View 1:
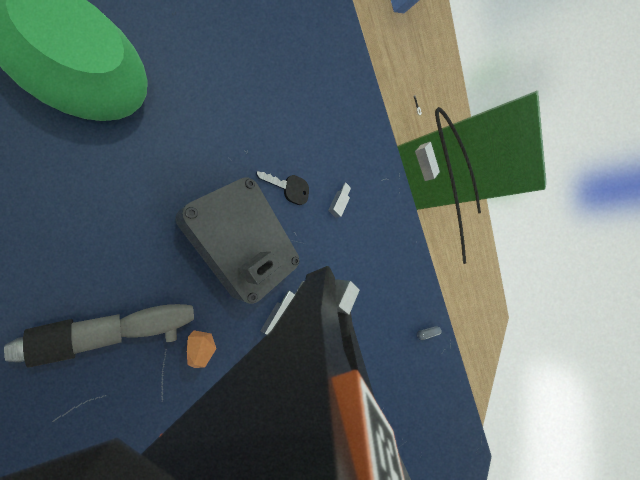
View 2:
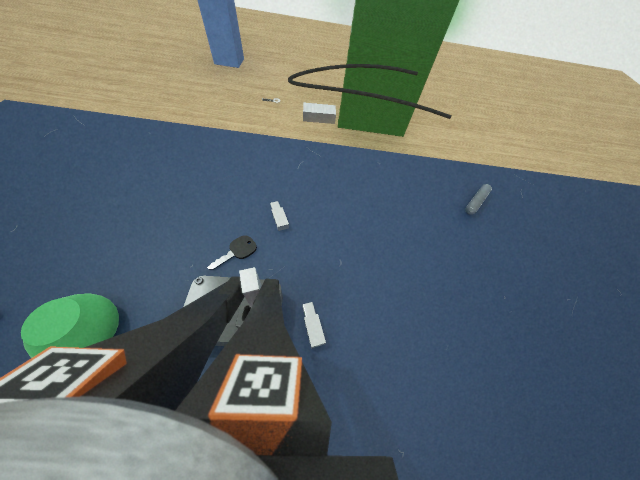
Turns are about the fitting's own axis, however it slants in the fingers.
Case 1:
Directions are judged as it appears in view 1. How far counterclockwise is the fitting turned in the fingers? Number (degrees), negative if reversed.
+19.2
